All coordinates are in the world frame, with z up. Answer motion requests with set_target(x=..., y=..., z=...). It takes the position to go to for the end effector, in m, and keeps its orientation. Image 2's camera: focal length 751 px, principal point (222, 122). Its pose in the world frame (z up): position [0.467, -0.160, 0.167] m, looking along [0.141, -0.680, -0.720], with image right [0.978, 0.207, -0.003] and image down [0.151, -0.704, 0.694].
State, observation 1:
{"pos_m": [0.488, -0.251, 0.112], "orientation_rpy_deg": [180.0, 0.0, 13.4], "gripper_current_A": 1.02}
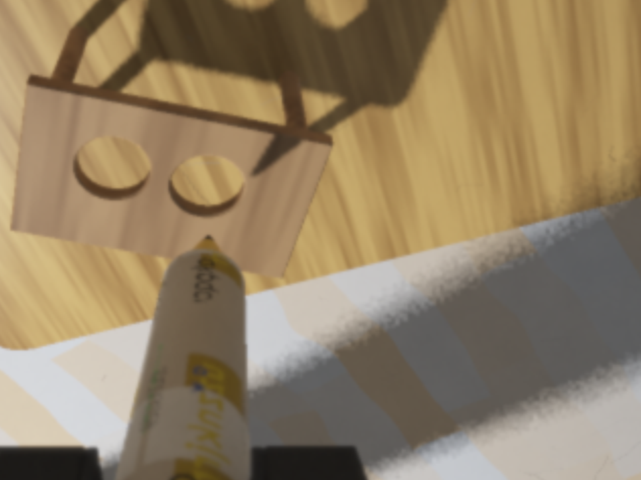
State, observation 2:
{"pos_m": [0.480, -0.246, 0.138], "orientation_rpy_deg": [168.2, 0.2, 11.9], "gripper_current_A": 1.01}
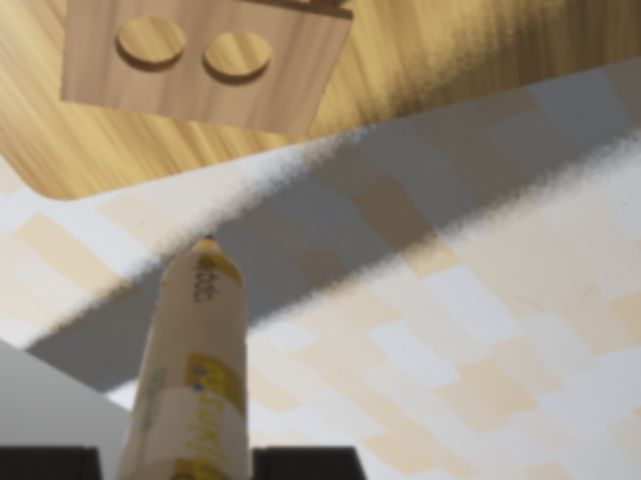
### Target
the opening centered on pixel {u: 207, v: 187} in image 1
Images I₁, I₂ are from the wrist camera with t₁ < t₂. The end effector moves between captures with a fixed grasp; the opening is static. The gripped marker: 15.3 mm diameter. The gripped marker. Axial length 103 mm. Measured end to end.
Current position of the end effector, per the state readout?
[0.480, -0.246, 0.138]
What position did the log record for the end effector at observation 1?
[0.488, -0.251, 0.112]
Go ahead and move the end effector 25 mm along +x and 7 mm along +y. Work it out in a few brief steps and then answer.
Now at [0.480, -0.246, 0.138]
Move by [0.025, 0.007, 0.000]
x: 0.480 + 0.025 = 0.505
y: -0.246 + 0.007 = -0.239
z: 0.138 + 0.000 = 0.138
Final answer: set_target(x=0.505, y=-0.239, z=0.138)
